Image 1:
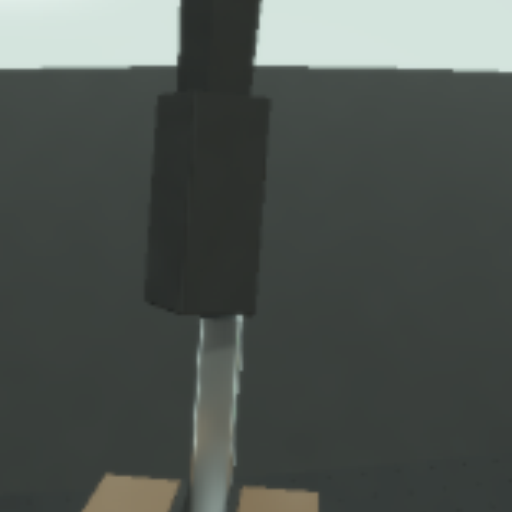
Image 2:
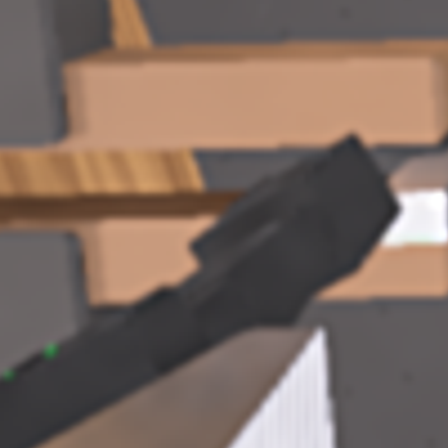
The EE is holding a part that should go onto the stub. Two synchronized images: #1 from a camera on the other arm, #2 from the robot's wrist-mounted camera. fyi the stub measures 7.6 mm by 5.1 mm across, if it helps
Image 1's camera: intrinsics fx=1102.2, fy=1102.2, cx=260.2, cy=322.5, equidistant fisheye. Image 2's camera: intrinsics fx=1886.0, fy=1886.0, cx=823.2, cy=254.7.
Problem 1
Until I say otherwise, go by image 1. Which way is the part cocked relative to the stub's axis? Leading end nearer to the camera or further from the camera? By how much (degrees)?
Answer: 2° nearer

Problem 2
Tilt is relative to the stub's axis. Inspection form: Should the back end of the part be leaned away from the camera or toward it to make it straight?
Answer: The back end should be leaned 2° toward the camera.

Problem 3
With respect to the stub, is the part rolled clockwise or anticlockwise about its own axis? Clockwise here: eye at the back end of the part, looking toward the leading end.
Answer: Anticlockwise

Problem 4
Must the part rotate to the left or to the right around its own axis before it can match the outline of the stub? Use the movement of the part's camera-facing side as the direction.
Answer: Left

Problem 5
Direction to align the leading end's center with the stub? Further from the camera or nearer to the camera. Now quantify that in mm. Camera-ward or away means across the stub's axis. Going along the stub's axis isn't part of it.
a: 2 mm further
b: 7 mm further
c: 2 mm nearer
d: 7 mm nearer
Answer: b

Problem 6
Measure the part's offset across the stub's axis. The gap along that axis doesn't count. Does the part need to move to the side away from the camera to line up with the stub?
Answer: Yes

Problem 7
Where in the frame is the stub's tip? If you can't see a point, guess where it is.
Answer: x=223, y=304

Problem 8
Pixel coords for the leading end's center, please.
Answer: x=198, y=308

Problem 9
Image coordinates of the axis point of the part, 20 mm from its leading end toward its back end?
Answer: x=209, y=137

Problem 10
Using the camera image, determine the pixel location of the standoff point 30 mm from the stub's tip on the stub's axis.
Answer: x=240, y=61

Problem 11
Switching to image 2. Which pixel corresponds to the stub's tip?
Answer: x=406, y=221

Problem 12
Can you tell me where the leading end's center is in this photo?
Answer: x=330, y=200

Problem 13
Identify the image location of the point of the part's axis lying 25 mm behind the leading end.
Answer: x=273, y=257

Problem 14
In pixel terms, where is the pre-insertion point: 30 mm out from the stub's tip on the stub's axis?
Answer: x=338, y=296

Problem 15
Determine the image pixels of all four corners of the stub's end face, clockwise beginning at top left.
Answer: x=373, y=203, x=436, y=201, x=439, y=238, x=376, y=240

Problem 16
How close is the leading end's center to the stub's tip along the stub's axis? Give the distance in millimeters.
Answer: 0 mm

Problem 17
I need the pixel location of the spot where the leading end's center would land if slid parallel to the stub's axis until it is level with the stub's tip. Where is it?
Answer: x=331, y=199

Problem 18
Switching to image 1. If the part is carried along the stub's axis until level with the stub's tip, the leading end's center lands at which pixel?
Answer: x=198, y=312

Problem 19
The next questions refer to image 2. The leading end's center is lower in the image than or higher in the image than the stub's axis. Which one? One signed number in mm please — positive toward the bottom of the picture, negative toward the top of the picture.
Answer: -2

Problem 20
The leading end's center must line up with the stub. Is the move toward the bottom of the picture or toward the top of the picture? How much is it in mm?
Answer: 2 mm down
